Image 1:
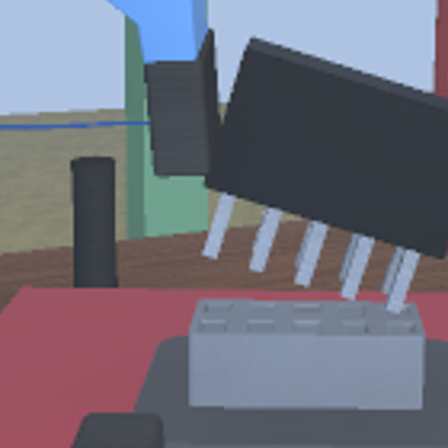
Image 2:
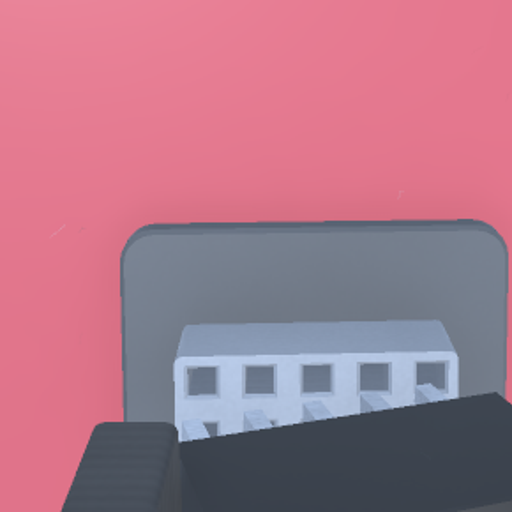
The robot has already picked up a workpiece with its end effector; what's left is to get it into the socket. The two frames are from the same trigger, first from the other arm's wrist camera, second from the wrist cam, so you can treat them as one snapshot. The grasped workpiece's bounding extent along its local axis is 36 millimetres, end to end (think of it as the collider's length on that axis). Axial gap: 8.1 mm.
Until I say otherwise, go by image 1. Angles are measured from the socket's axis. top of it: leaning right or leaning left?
right
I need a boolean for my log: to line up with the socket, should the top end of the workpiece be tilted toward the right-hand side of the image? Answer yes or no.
no
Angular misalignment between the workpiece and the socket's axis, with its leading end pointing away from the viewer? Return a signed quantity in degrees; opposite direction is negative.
0
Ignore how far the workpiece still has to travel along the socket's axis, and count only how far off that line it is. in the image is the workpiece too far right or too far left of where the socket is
too far left
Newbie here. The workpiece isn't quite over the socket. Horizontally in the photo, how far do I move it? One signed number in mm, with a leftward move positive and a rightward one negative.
-1.1 mm
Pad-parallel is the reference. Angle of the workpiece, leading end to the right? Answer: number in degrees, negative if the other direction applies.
-20
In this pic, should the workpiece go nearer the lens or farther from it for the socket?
Farther
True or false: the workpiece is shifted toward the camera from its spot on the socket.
True
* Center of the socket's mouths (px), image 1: (307, 317)
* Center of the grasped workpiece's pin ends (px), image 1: (301, 273)
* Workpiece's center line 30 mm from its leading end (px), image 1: (355, 110)
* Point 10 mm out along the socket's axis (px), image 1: (308, 261)
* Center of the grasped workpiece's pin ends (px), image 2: (311, 439)
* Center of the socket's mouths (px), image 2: (317, 407)
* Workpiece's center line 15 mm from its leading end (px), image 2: (352, 494)
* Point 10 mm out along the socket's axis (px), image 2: (320, 440)
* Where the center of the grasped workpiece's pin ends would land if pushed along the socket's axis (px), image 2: (309, 412)
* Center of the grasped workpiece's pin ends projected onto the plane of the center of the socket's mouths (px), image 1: (301, 318)
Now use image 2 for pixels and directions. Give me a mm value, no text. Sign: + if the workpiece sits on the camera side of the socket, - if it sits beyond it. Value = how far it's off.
-0.6
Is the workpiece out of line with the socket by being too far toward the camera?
No
